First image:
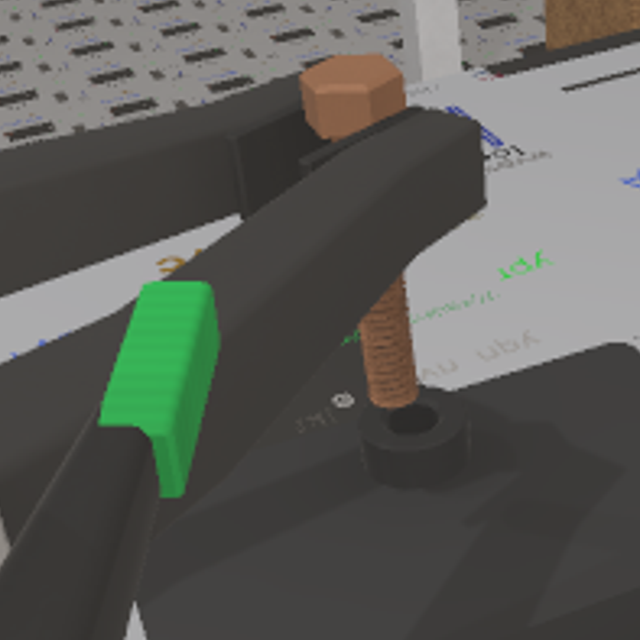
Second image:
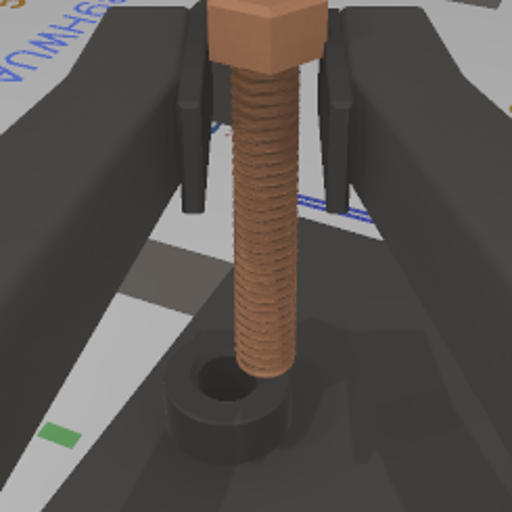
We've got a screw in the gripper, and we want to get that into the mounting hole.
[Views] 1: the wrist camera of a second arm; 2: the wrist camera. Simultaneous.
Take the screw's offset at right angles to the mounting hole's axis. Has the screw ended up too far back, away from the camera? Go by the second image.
No
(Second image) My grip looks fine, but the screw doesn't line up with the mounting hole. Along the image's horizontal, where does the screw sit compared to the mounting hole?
To the right of it.
